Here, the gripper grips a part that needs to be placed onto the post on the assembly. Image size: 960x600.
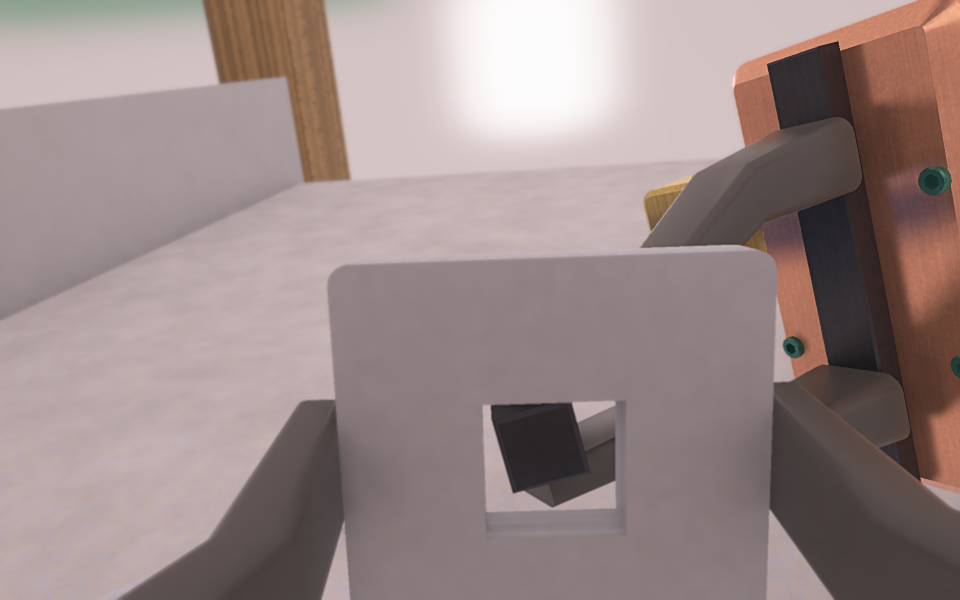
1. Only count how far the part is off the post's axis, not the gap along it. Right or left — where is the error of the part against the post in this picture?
Right

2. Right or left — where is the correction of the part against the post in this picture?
Left

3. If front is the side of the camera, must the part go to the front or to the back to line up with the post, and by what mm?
To the back, 4 mm.

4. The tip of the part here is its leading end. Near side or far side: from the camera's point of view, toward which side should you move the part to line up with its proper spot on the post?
Far side

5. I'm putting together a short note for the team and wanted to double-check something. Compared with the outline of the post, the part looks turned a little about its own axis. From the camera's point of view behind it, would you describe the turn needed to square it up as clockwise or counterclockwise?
Counterclockwise

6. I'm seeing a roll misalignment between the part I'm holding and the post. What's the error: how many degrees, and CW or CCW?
14° CW
